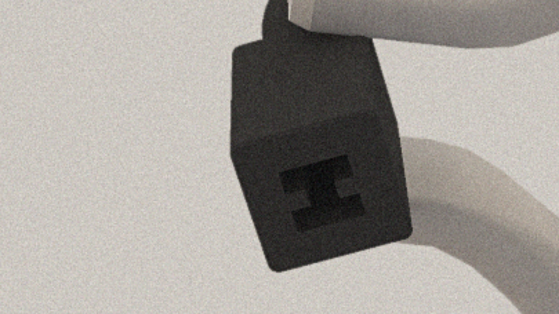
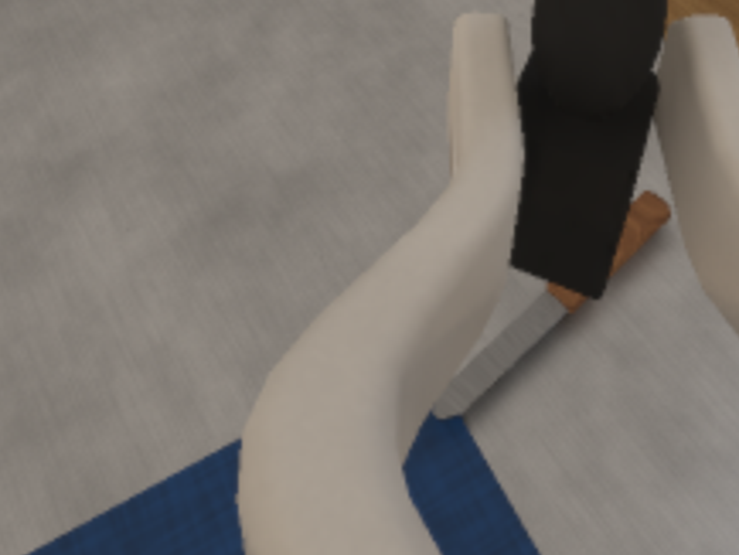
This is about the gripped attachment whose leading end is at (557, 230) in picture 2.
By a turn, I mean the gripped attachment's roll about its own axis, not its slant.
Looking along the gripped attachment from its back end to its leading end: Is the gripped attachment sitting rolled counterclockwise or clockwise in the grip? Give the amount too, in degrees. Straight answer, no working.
24° clockwise
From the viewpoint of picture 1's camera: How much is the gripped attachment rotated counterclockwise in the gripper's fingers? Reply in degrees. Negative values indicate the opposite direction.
24
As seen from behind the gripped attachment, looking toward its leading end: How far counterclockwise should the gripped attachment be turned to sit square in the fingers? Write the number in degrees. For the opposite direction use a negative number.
24
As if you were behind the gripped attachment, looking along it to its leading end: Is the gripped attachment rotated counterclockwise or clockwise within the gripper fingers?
Clockwise
